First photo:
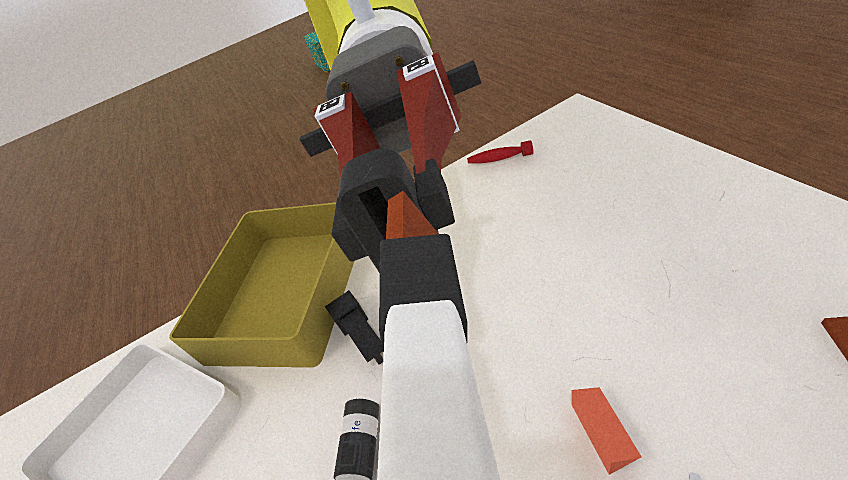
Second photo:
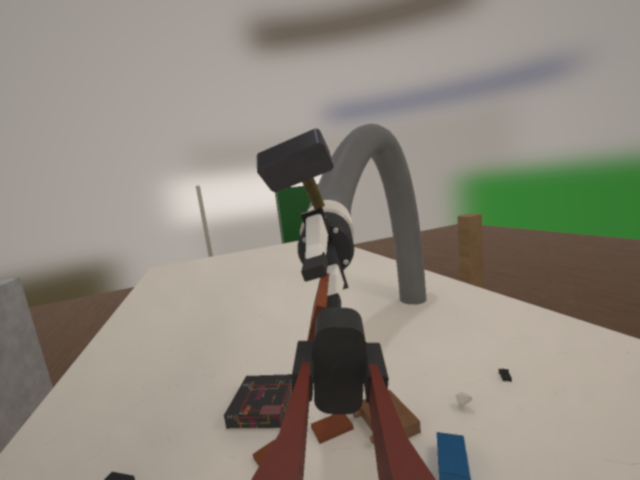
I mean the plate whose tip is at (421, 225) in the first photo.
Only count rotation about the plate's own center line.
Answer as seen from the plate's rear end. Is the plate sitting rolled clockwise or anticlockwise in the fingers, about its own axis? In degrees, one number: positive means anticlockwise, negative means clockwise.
31

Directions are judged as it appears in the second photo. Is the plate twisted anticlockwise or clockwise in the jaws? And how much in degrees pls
31° clockwise
